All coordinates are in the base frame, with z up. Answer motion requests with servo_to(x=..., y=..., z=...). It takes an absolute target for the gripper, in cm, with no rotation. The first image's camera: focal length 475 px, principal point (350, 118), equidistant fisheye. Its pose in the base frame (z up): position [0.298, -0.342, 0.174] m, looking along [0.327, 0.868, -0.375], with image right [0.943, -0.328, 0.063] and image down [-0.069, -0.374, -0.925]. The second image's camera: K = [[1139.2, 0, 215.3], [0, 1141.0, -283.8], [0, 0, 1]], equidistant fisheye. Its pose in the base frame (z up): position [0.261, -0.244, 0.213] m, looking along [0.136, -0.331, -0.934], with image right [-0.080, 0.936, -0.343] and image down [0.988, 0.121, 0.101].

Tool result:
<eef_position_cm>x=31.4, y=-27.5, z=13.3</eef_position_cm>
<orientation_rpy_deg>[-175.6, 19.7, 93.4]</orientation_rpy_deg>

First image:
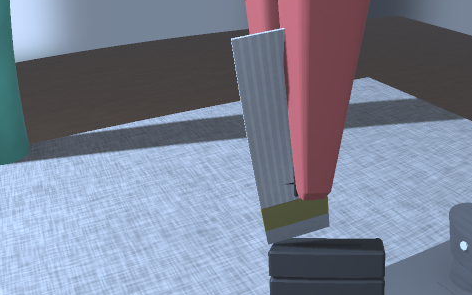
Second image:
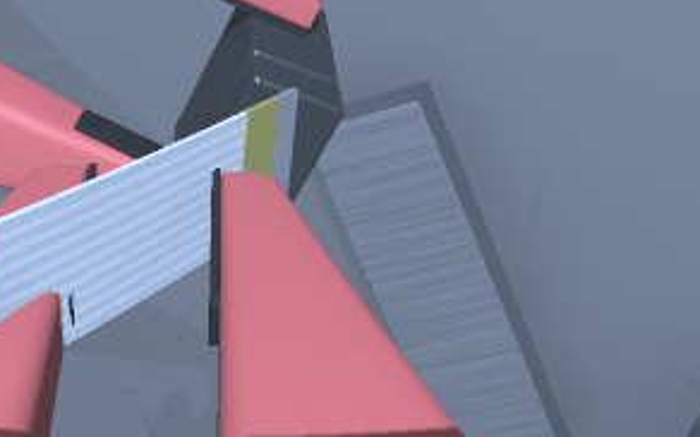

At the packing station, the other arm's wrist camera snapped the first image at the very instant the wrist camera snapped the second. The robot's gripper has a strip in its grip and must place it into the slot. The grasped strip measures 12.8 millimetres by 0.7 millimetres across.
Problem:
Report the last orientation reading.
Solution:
[-175.6, 19.7, 93.4]

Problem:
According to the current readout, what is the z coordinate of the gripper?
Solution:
13.3 cm

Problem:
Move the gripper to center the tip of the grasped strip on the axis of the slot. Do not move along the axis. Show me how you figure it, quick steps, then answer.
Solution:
Now at x=31.4, y=-27.5, z=13.3
Move by x=0.5, y=-0.3, z=0.1
x: 31.4 + 0.5 = 31.9
y: -27.5 - 0.3 = -27.8
z: 13.3 + 0.1 = 13.4
Answer: servo_to(x=31.9, y=-27.8, z=13.4)
